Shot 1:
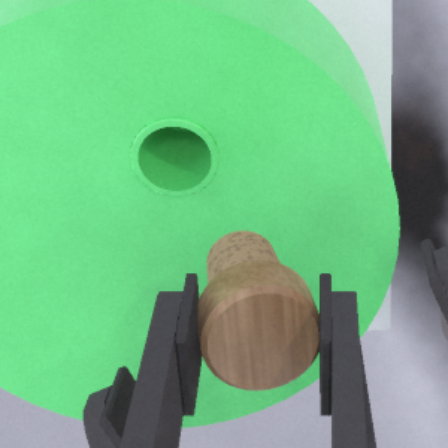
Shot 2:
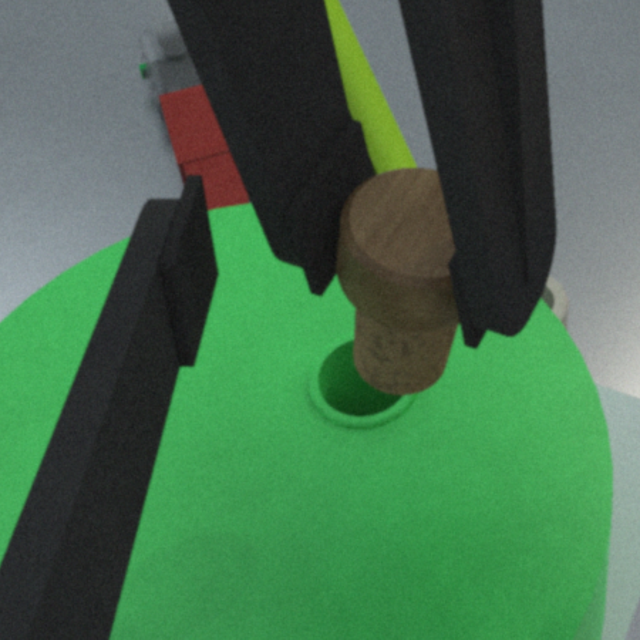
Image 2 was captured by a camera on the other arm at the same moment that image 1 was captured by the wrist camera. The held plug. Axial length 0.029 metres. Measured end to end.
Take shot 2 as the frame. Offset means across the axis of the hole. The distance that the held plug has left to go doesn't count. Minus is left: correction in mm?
-5.8 mm

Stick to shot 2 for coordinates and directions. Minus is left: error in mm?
5.8 mm

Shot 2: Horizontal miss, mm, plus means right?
5.8 mm

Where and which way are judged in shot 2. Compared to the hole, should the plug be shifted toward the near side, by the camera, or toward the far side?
Toward the far side, 15.1 mm.

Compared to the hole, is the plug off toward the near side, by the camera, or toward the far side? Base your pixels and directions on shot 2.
Toward the near side, 15.1 mm.

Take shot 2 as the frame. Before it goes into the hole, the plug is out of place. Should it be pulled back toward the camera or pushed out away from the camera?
Pushed out

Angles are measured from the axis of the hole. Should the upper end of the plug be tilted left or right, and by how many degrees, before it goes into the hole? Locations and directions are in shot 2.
Left, 10 degrees
